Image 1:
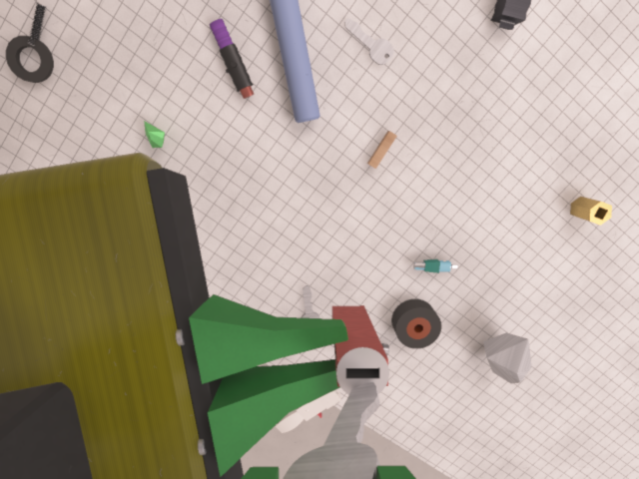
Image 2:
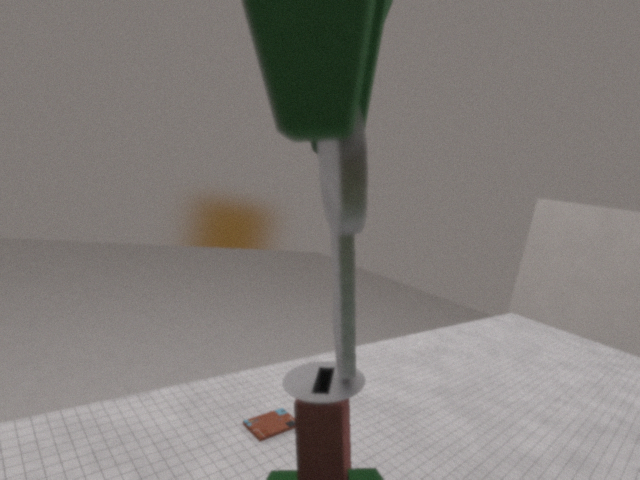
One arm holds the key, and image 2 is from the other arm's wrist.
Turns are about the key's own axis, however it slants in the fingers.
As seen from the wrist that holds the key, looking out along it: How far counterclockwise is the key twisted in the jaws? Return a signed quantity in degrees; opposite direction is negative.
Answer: 16
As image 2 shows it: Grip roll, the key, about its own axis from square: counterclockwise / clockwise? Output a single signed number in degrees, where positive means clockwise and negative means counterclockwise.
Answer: -16
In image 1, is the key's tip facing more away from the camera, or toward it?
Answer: Away
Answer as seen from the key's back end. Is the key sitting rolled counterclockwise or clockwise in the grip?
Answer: Counterclockwise
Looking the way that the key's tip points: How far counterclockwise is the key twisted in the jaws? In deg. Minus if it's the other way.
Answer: 16
